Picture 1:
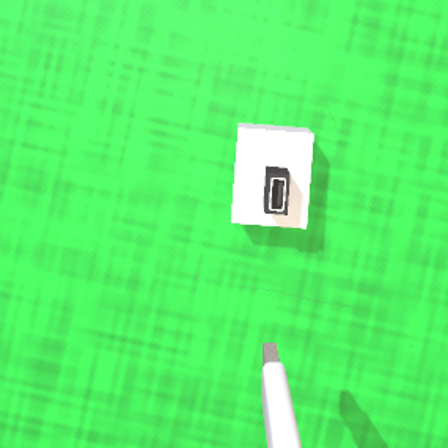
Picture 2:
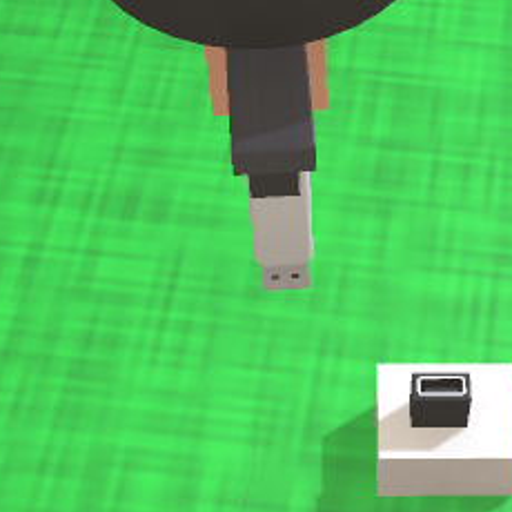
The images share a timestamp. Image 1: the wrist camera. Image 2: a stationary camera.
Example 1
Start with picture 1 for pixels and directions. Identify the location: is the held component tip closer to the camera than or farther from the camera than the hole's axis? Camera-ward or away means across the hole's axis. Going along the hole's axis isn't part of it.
Farther
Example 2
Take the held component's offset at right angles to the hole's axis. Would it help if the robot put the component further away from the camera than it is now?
No
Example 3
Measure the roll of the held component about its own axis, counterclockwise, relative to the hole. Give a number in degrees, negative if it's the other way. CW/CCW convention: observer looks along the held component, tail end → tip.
4
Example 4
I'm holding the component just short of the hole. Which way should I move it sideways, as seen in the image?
Right.
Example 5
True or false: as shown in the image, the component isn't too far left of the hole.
False
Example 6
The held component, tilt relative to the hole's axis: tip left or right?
Left
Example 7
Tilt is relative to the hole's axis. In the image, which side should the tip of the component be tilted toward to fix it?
Right
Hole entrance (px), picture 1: (277, 194)
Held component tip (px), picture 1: (269, 360)
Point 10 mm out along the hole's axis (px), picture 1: (279, 200)
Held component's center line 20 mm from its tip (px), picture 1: (276, 403)
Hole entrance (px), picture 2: (441, 385)
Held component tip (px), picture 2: (286, 283)
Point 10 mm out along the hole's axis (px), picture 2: (444, 365)
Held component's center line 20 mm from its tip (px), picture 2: (282, 233)
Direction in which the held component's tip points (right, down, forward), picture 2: [0.01, 0.42, 0.91]
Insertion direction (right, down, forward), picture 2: [0.00, 0.46, 0.89]
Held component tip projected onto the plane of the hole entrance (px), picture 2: (292, 379)
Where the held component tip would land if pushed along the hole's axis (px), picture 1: (263, 297)
